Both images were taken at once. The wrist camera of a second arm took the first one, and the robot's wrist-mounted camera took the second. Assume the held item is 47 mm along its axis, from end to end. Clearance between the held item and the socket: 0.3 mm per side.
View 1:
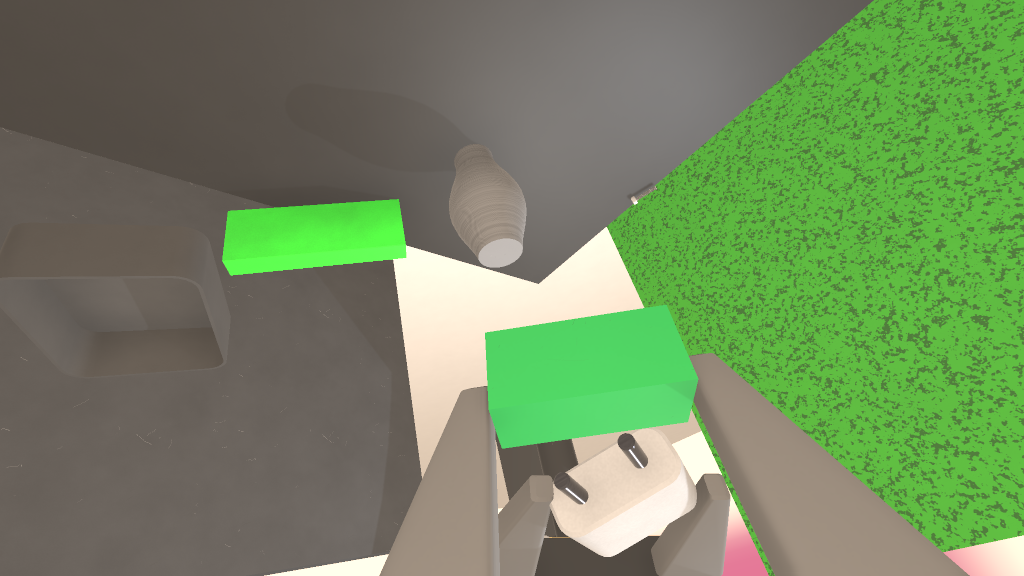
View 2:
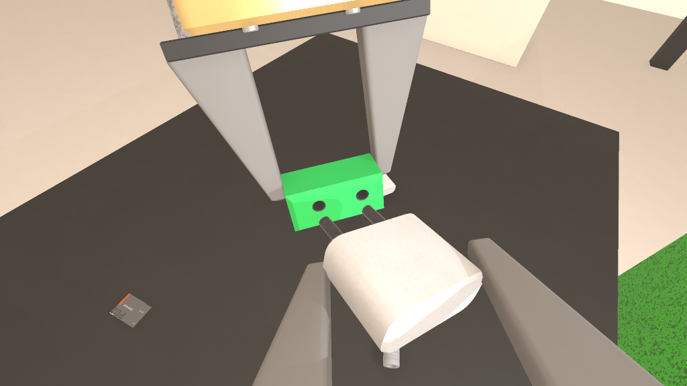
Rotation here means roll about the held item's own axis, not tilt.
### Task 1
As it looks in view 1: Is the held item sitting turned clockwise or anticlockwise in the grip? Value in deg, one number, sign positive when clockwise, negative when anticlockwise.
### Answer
-20.3

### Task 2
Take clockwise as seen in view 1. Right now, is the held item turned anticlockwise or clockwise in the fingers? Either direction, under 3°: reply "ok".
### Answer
Anticlockwise

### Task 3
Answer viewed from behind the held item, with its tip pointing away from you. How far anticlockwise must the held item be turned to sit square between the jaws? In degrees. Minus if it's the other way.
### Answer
20.3

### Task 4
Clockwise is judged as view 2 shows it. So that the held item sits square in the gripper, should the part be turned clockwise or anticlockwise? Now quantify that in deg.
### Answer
20.3° anticlockwise
